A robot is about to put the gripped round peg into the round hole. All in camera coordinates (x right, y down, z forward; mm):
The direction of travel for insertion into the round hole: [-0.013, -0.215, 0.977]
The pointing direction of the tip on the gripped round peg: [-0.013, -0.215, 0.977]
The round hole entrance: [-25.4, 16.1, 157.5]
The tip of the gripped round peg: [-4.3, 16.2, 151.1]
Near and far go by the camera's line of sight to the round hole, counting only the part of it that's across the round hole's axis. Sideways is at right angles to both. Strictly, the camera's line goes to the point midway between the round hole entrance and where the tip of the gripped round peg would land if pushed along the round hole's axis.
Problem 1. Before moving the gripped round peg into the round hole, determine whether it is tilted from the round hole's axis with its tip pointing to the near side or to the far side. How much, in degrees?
0.0 degrees
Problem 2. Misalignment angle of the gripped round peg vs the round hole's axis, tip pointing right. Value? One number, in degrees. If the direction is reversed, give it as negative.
0.0
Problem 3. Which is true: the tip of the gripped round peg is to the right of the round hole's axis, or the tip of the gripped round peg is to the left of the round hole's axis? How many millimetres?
20 mm right
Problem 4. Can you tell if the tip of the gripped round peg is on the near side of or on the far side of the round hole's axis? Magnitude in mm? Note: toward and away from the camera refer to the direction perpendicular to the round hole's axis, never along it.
7 mm to the near side
